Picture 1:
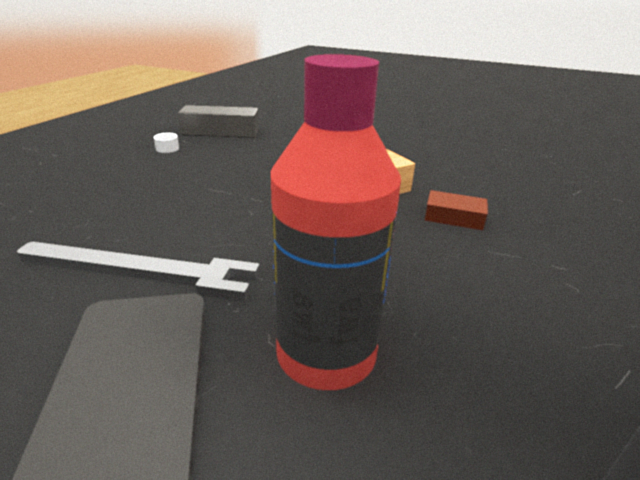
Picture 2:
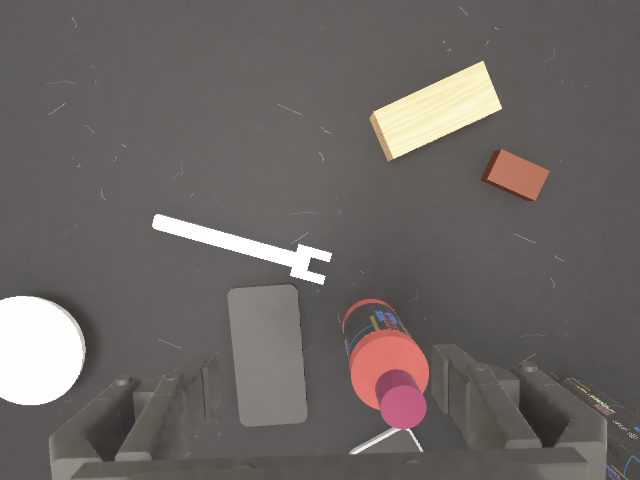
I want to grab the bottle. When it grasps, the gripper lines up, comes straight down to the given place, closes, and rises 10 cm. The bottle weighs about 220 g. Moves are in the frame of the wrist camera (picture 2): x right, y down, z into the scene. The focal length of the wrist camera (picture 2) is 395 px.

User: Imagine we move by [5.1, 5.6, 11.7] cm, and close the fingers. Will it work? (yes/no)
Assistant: yes

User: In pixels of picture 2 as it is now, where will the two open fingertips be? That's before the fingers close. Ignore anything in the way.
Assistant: [339, 398] and [458, 394]

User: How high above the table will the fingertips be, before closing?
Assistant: 12.5 cm

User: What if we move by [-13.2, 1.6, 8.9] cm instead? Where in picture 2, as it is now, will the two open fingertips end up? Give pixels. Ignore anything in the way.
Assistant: [38, 352] and [170, 347]

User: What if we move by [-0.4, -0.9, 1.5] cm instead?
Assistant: [219, 343] and [411, 337]

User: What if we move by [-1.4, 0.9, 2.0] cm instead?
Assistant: [199, 380] and [386, 374]

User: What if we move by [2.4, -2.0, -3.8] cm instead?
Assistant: [269, 350] and [552, 341]
